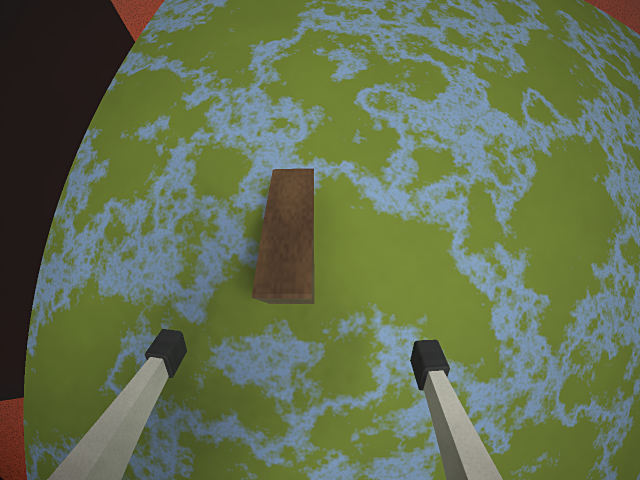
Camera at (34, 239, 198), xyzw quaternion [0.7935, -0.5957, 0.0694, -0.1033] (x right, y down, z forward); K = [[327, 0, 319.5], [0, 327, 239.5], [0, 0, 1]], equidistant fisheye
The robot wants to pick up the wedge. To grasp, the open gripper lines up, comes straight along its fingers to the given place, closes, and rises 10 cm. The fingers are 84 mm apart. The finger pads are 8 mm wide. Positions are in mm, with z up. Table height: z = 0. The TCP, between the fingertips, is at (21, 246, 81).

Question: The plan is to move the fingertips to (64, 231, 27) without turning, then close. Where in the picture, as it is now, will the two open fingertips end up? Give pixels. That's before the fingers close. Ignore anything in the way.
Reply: (274, 267) and (429, 270)

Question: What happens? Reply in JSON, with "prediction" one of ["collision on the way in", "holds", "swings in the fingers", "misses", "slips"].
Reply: {"prediction": "collision on the way in"}

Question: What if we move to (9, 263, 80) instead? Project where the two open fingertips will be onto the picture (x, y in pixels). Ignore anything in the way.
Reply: (142, 353) and (357, 371)

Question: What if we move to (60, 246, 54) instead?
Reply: (234, 259) and (416, 263)

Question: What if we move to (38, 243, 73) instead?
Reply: (210, 304) and (423, 310)

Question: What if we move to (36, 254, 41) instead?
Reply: (210, 303) and (381, 309)

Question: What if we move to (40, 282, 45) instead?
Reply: (164, 277) and (329, 285)

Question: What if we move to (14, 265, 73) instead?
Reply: (148, 338) and (353, 353)

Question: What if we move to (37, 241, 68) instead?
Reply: (219, 307) and (424, 312)

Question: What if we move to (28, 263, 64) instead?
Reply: (170, 311) and (365, 321)
